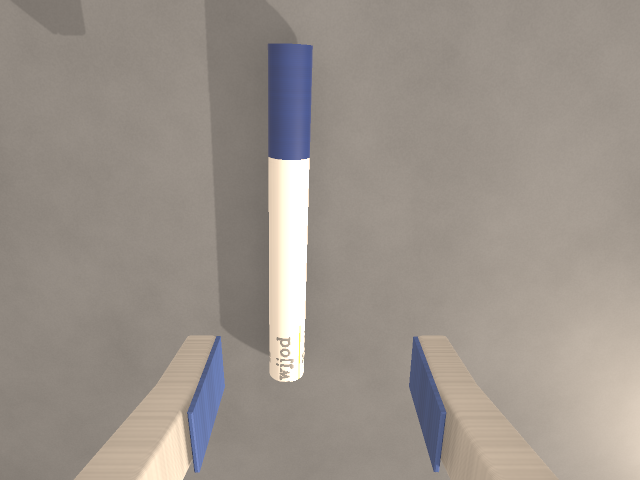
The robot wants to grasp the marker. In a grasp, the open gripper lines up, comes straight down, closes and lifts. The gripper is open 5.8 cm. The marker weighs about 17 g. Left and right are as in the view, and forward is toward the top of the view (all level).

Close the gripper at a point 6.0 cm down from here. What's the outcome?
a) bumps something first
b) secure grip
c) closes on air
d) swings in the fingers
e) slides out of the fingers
b
